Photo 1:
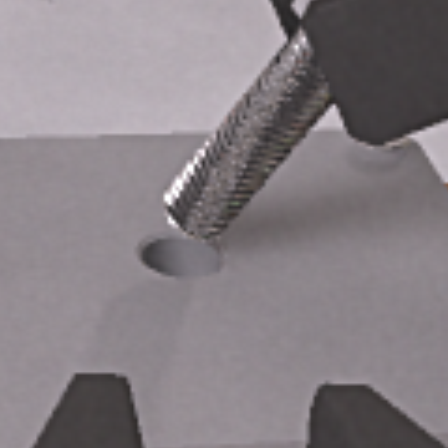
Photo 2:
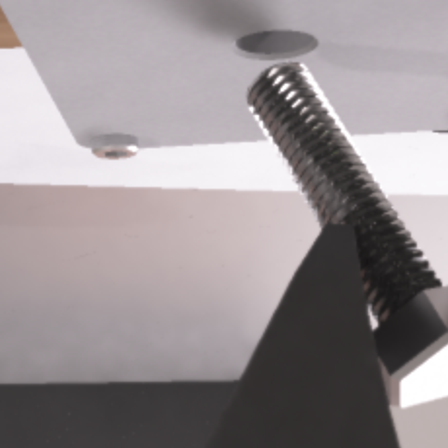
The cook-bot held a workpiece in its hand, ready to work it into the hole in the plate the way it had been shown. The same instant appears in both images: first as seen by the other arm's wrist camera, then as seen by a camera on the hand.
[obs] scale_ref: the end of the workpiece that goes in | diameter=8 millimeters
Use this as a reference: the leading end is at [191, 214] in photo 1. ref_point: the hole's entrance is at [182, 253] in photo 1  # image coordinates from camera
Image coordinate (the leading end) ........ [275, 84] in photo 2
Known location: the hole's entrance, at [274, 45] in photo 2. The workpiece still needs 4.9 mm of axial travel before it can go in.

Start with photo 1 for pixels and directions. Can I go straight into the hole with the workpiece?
Not yet. Swing the workpiece's back end 25 deg left and 17 deg farther from the camera, pivoting on its leading end. Move the workpiece 0.0006 m left. Then push it straight in.
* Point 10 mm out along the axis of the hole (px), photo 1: [190, 175]
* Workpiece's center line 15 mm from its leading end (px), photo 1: [259, 133]
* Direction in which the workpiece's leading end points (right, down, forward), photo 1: [-0.45, 0.59, 0.67]
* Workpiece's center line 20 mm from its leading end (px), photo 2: [357, 217]
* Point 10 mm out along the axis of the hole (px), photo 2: [280, 128]
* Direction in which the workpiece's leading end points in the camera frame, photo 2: [-0.47, -0.72, 0.52]
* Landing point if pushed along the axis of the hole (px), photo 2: [273, 43]
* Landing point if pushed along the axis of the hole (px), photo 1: [187, 252]
